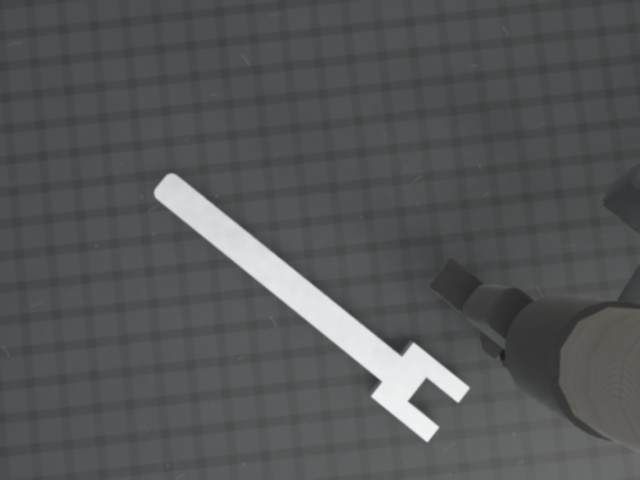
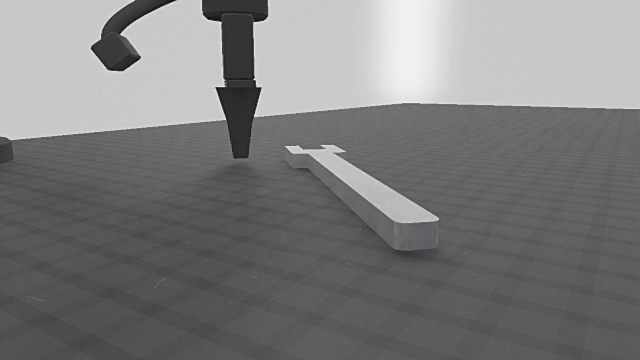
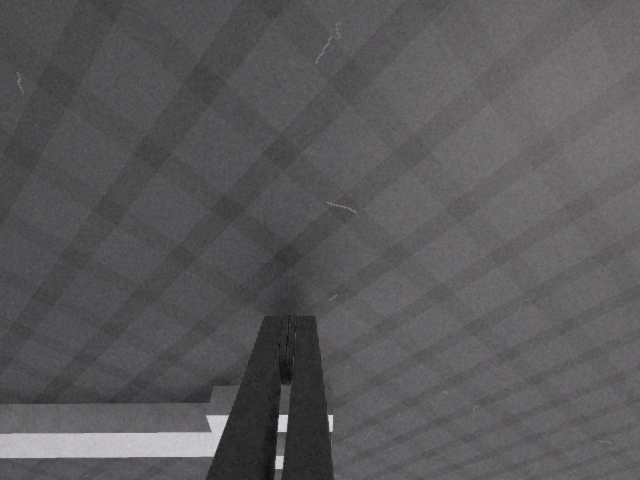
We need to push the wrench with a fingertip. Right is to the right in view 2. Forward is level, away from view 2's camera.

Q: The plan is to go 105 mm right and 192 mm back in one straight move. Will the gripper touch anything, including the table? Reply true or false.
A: true
